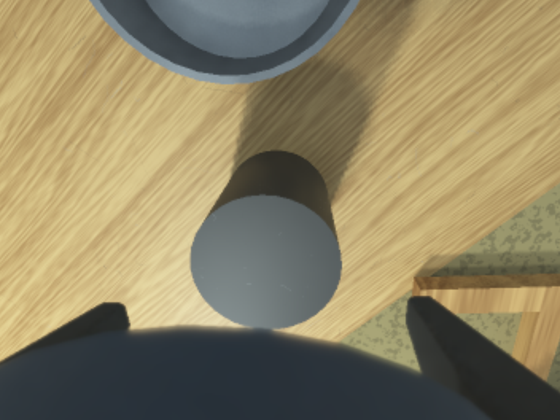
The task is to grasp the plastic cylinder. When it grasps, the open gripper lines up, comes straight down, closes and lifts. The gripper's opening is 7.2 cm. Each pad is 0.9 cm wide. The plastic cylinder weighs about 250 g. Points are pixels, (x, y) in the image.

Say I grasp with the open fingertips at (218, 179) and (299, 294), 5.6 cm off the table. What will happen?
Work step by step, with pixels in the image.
Way in: clear.
The fingers overlap it by 3.2 cm from their tips.
Width at the pads: 6.2 cm
Once gripped, the pads press on it head-on.
Weight: about 250 g
Center of mass: (273, 228), 0.5 cm horizontally from the middle of where it's gripped
The pads can hold that.
Answer: It's held firmly, and lifts cleanly.
